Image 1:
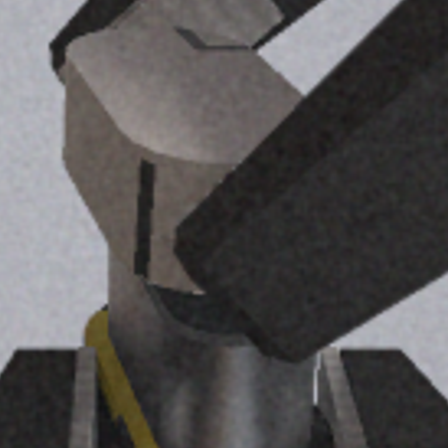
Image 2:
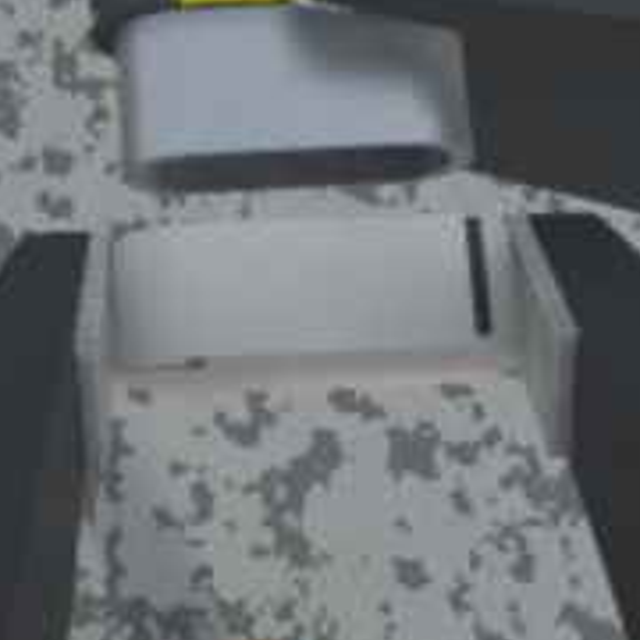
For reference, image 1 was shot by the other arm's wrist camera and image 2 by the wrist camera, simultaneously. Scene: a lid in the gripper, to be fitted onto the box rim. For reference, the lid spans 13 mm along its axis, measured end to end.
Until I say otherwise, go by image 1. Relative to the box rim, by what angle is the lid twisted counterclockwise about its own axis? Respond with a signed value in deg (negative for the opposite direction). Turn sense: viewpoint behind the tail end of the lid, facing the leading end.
1
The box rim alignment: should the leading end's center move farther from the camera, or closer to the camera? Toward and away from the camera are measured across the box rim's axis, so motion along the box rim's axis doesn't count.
Farther
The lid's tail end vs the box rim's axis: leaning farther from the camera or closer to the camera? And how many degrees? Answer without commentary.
2° farther
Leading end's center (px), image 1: [184, 204]
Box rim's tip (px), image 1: [207, 258]
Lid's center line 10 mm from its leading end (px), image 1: [191, 112]
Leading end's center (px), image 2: [309, 243]
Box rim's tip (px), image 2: [296, 169]
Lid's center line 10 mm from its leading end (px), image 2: [315, 343]
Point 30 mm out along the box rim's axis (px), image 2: [320, 480]
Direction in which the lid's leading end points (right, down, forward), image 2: [-0.03, -0.91, 0.40]
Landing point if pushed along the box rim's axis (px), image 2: [304, 176]
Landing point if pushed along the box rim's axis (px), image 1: [182, 264]
